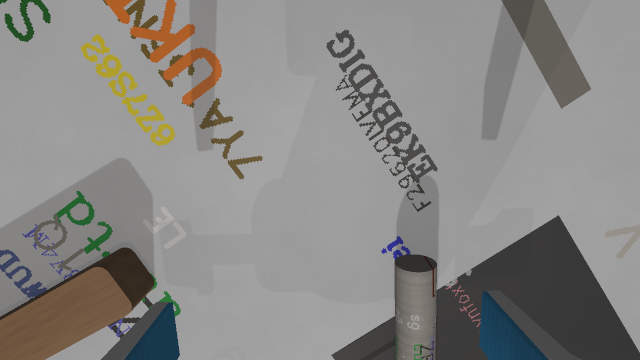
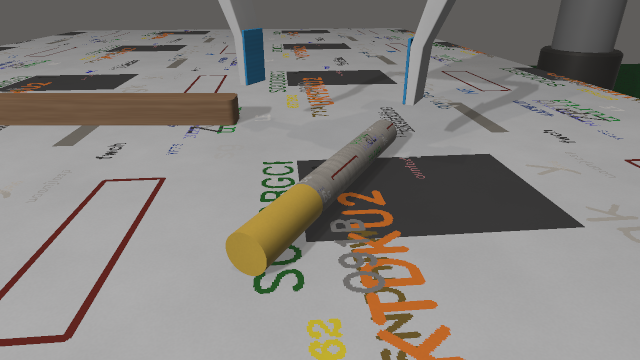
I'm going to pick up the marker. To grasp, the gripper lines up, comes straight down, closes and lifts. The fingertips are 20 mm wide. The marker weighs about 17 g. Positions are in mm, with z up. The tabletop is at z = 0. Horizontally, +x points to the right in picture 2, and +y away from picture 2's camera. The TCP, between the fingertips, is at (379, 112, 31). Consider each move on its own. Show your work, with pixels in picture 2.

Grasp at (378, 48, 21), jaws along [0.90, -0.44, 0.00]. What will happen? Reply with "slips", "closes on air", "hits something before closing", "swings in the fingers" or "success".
Open fingertips: (237, 130) and (435, 162)
Their height above the table: 21 mm
Way in: clear.
Between the pads: nothing. They close 4 mm short of it.
Answer: closes on air

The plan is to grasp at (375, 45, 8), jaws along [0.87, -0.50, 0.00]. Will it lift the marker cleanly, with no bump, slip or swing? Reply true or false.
Open fingertips: (236, 153) and (423, 196)
Their height above the table: 8 mm
Way in: clear.
The fingers overlap it by 8 mm from their tips.
Width at the pads: 16 mm
Once gripped, the pads press on it head-on.
Weight: about 17 g
Center of mass: (335, 175), 1 mm horizontally from the middle of where it's gripped
The pads can hold that.
Answer: true

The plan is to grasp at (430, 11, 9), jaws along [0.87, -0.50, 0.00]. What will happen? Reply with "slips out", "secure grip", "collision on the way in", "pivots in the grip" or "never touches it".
Open fingertips: (345, 179) and (610, 241)
Their height above the table: 9 mm
Way in: a finger hits the marker at (325, 168).
Answer: collision on the way in

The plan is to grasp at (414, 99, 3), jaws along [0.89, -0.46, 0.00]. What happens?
Open fingertips: (311, 130) and (472, 156)
Their height above the table: 3 mm
Way in: clear.
The fingers overlap it by 13 mm from their tips.
Width at the pads: 15 mm
Once gripped, the pads press on it head-on.
Weight: about 17 g
Center of mass: (335, 175), 65 mm horizontally from the middle of where it's gripped
The pads can hold that.
Answer: It's held firmly, and lifts cleanly.

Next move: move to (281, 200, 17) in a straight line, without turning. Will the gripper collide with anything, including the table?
Path of the gripper's tip: (325, 90) to (203, 84)
Height above the table: 31 mm to 17 mm
Nothing is in the way.
Answer: No.

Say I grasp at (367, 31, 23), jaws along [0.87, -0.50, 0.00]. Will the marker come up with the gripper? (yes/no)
Open fingertips: (212, 133) and (415, 177)
Their height above the table: 23 mm
Way in: clear.
Between the pads: nothing. They close 7 mm short of it.
Answer: no

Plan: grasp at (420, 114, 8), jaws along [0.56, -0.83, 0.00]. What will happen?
Open fingertips: (343, 110) and (456, 151)
Their height above the table: 8 mm
Way in: clear.
The fingers overlap it by 7 mm from their tips.
They only catch its edge, so the first finger pushes it aside.
Answer: A finger catches its edge, and pushes it aside.

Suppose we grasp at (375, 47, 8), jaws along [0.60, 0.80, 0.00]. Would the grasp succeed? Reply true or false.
Open fingertips: (240, 211) and (372, 141)
Their height above the table: 8 mm
Way in: a finger hits the marker at (374, 128).
Answer: false
